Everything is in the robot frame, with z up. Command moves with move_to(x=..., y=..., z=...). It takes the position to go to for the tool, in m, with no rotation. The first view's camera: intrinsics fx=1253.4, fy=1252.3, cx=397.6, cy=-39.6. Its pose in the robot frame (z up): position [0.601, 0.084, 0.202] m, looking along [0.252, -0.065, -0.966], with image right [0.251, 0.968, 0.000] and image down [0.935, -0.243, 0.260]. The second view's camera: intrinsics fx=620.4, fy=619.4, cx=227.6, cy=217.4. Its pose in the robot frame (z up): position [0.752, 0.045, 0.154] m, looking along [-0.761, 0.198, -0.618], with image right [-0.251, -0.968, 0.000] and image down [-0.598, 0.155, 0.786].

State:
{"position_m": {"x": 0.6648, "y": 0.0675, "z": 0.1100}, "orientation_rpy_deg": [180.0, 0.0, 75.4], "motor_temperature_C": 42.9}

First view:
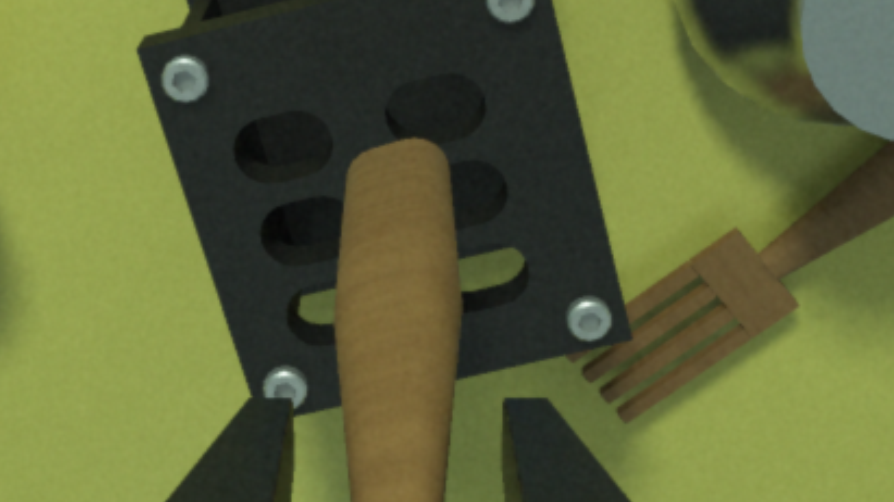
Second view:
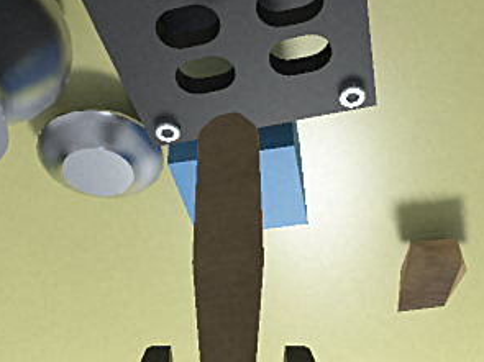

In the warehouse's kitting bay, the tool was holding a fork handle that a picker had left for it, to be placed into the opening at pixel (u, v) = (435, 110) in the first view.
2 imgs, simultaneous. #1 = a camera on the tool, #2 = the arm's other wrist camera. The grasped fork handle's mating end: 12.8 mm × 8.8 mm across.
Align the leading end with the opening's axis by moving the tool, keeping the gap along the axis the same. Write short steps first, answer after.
Now at {"x": 0.6648, "y": 0.0675, "z": 0.1100}
Move by {"x": 0.0008, "y": 0.0051, "z": 0.0000}
x: 0.6648 + 0.0008 = 0.6656
y: 0.0675 + 0.0051 = 0.0726
z: 0.1100 + 0.0000 = 0.1100
Answer: move_to(x=0.6656, y=0.0726, z=0.1100)

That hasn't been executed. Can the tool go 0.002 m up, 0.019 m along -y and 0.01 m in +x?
move_to(x=0.6748, y=0.0485, z=0.1120)
